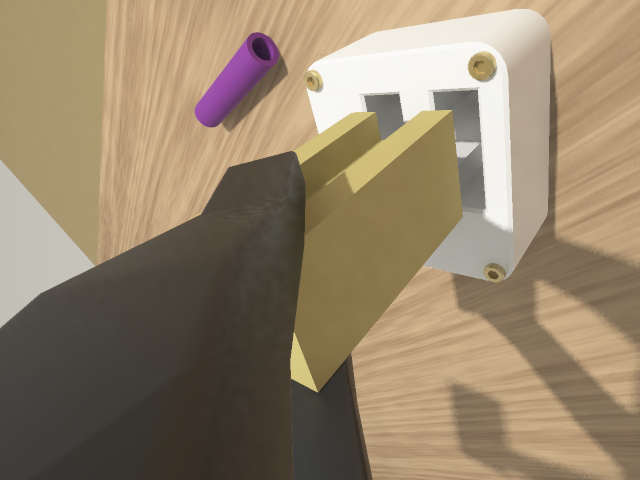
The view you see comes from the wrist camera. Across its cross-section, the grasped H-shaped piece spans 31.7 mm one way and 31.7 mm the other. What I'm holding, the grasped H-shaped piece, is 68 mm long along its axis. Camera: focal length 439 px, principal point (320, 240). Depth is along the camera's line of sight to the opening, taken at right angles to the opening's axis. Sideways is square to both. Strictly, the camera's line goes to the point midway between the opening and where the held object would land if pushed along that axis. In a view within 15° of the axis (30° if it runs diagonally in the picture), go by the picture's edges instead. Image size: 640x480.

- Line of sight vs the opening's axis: 38 degrees
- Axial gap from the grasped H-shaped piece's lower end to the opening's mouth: 7.3 mm
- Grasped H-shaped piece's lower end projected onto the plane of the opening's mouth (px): (418, 153)
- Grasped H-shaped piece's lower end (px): (406, 163)
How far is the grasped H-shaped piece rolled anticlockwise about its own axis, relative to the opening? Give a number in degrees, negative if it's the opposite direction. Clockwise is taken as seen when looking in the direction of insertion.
0
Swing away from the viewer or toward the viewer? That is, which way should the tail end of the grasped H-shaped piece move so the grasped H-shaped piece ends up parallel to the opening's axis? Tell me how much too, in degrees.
0 degrees
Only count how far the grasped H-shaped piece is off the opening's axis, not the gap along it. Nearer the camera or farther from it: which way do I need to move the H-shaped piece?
Nearer the camera.
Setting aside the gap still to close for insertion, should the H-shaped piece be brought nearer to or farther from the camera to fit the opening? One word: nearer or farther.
nearer
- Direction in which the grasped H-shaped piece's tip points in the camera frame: [0.61, -0.54, 0.57]
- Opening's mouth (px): (422, 153)
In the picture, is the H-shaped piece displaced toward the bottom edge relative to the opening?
No
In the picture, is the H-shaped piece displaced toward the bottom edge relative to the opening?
No
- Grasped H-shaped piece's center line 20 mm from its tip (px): (369, 197)
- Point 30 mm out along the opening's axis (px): (367, 202)
